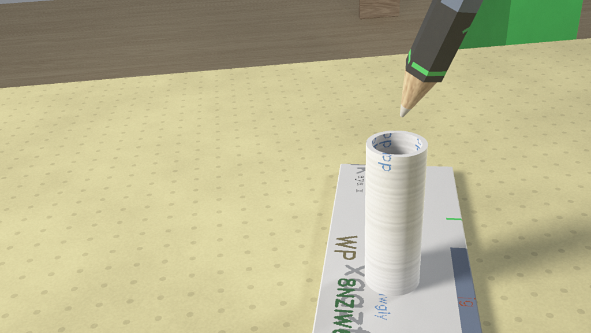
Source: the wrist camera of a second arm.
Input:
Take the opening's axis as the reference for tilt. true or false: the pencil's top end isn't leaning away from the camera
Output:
true
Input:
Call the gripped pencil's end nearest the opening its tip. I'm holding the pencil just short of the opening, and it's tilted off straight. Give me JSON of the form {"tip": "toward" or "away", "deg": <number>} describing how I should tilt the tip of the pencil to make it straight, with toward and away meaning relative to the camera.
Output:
{"tip": "toward", "deg": 12}
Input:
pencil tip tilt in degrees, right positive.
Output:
-19
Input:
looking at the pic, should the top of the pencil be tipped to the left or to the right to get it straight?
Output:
left
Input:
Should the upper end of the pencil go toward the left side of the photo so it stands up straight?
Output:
Yes
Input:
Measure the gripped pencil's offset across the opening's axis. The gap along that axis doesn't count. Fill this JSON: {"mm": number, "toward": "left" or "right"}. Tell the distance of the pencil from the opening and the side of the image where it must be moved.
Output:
{"mm": 1.0, "toward": "left"}
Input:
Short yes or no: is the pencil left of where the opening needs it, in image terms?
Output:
No
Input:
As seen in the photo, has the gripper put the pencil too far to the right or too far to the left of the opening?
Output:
It has put it too far to the right.
